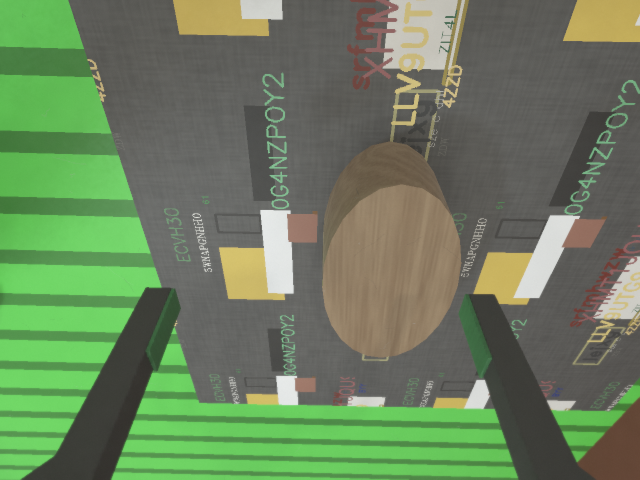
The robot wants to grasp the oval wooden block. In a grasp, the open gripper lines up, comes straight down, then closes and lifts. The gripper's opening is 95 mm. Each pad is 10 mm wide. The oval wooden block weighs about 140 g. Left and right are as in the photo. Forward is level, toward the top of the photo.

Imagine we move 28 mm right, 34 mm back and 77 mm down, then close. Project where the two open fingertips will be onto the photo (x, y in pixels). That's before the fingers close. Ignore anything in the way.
(284, 237) and (462, 240)

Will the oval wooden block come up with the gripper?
Yes.

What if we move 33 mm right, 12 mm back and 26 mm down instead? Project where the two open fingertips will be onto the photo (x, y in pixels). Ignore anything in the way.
(284, 272) and (520, 277)

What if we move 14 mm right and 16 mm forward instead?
(212, 262) and (518, 268)
